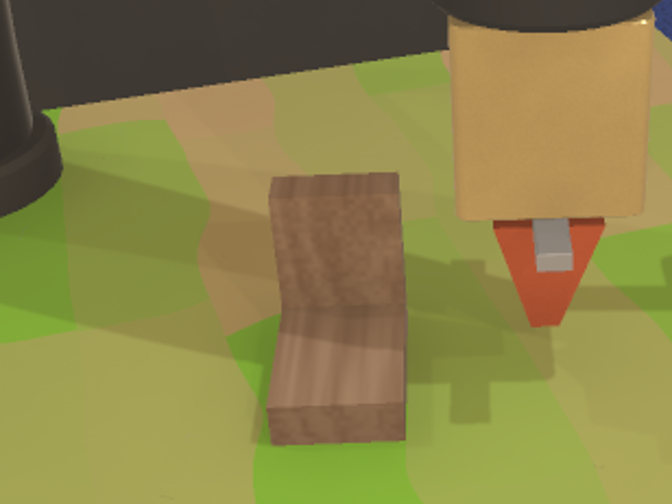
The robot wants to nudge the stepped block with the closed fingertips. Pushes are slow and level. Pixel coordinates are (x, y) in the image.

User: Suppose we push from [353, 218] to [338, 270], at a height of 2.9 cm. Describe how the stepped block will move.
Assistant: It slides along with almost no turn.
